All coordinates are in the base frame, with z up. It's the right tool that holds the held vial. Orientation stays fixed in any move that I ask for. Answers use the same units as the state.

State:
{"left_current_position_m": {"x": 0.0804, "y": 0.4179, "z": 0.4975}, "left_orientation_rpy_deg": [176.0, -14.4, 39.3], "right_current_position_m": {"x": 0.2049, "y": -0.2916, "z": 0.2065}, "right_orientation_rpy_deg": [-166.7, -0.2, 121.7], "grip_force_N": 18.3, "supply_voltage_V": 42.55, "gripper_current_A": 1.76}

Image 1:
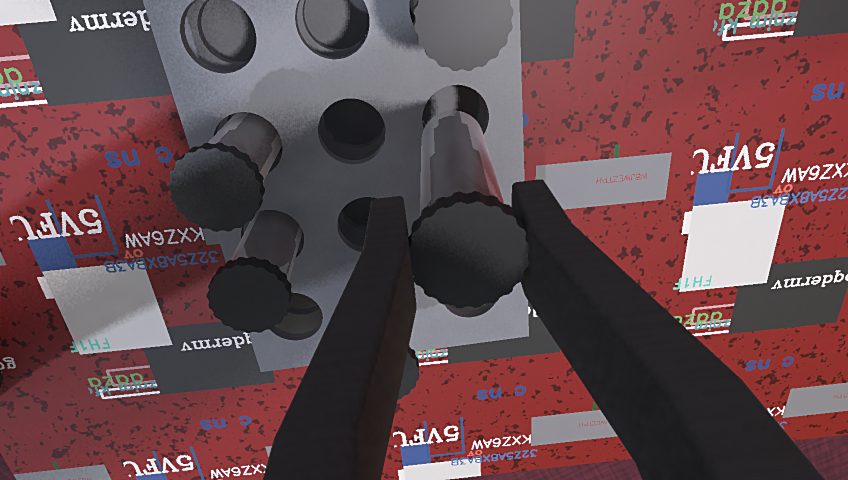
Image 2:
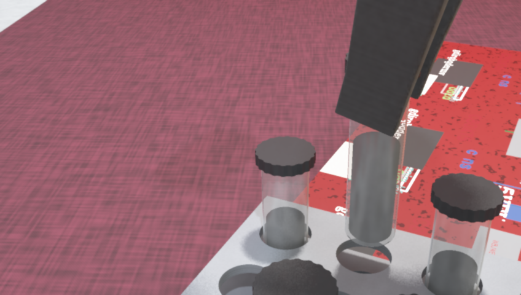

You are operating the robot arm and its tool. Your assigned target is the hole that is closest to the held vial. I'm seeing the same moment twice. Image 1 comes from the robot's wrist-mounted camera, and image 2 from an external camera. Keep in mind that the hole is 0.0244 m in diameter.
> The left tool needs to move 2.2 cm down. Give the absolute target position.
{"x": 0.0804, "y": 0.4179, "z": 0.4755}
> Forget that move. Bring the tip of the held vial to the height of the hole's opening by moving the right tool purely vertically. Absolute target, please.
{"x": 0.2049, "y": -0.2916, "z": 0.1904}
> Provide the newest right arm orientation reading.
[-166.7, -0.2, 121.7]
